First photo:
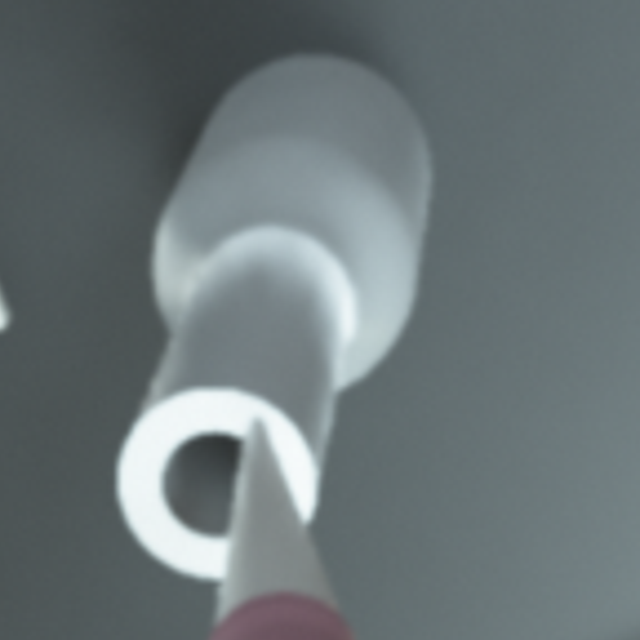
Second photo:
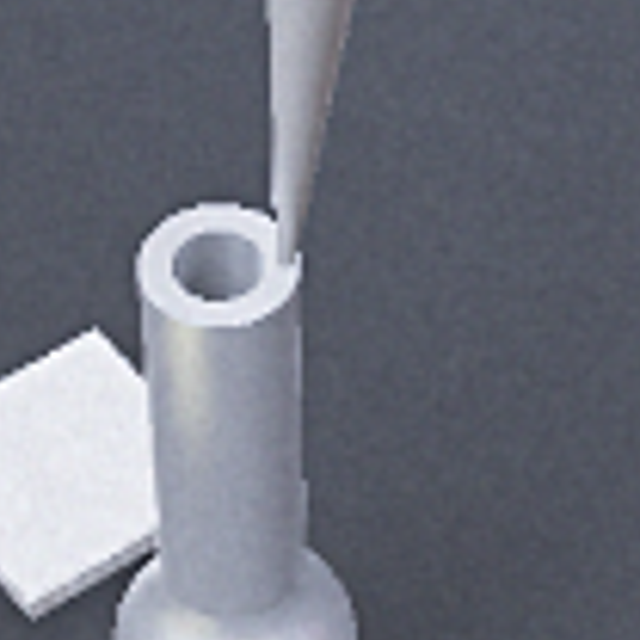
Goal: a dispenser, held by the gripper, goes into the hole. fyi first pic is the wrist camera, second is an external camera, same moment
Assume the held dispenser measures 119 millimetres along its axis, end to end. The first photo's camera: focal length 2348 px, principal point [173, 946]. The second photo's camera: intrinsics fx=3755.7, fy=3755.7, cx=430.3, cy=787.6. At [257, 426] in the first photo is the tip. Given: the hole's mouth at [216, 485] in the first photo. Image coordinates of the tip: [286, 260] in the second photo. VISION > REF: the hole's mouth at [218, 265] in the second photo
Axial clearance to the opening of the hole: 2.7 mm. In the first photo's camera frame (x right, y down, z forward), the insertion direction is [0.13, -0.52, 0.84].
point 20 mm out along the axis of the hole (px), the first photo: [187, 577]
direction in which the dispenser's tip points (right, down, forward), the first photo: [0.00, -0.49, 0.87]
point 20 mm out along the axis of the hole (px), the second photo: [212, 130]
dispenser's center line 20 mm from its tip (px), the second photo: [297, 142]
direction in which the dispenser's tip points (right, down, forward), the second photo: [-0.09, 0.45, 0.89]
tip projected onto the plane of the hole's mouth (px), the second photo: [286, 278]
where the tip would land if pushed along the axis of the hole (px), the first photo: [260, 415]
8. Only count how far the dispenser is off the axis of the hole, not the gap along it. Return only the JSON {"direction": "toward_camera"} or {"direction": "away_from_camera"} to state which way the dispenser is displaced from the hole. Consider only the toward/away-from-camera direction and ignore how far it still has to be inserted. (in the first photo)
{"direction": "toward_camera"}
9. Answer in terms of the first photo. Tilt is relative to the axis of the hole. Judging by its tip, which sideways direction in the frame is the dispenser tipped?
Left
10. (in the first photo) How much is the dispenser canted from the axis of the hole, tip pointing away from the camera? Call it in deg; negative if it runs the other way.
4
